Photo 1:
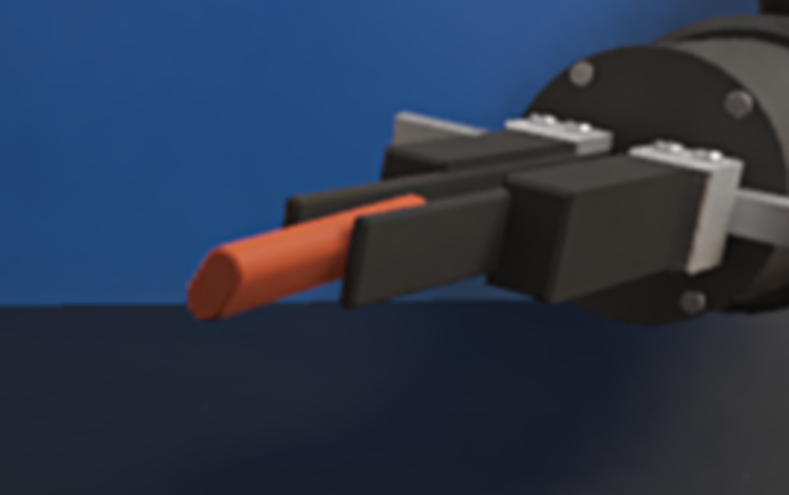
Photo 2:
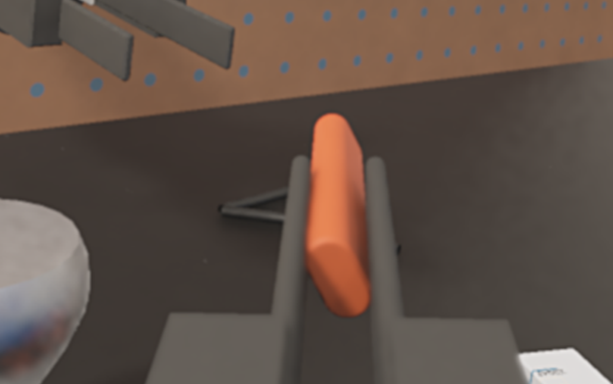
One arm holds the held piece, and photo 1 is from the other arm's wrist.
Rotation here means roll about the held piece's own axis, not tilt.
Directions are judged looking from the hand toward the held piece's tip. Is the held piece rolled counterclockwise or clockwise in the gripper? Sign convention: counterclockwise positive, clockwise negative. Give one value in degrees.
26.5
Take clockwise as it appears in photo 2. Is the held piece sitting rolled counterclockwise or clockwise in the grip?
counterclockwise
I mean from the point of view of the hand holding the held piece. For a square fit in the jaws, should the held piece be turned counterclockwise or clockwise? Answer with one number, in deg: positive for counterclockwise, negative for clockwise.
-26.5
